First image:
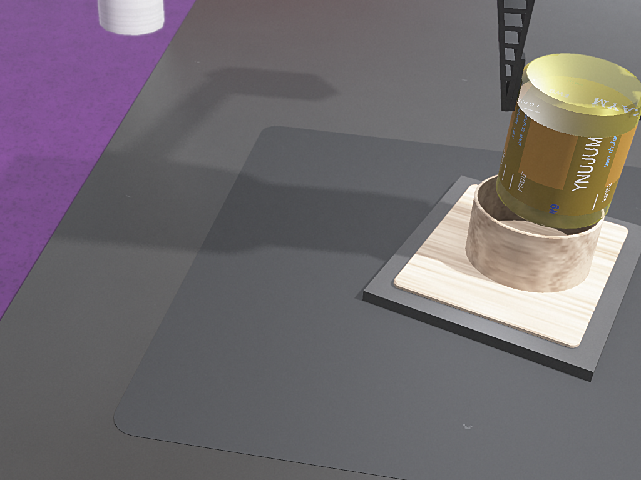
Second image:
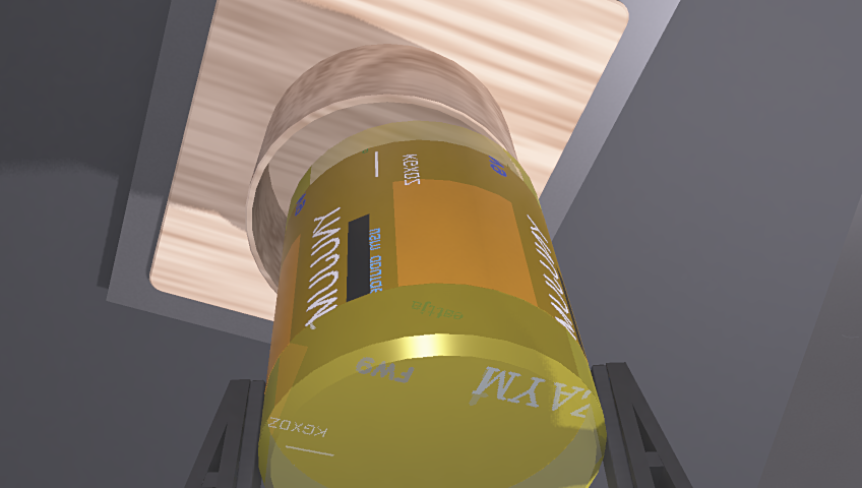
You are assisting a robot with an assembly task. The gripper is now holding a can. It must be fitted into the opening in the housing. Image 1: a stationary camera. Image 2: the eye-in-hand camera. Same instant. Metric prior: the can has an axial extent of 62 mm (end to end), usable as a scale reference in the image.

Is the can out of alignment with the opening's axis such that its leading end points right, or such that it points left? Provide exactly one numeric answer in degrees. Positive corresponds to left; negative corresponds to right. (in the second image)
1
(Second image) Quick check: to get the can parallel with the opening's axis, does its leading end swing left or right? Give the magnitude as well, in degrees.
Right, 1 degree
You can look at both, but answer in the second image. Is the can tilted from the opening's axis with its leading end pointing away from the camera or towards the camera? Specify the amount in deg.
Towards, 5 degrees
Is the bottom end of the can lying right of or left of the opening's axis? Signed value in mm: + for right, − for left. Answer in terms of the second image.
5.4
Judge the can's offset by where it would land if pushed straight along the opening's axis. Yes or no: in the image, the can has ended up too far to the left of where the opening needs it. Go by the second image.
No
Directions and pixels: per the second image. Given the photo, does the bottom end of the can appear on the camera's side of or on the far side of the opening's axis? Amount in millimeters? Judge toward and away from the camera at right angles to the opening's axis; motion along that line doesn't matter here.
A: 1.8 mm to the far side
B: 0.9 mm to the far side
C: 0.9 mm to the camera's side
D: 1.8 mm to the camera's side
D
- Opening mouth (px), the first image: (538, 202)
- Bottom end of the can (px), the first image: (550, 197)
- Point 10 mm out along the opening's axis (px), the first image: (542, 184)
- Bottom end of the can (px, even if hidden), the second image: (414, 227)
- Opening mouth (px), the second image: (388, 229)
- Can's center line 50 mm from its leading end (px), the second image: (429, 409)
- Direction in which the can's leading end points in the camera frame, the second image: [-0.07, -0.61, 0.79]
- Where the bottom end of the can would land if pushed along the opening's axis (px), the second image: (414, 221)
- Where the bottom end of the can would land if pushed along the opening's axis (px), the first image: (549, 201)
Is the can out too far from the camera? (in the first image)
Yes
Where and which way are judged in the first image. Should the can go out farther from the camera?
No
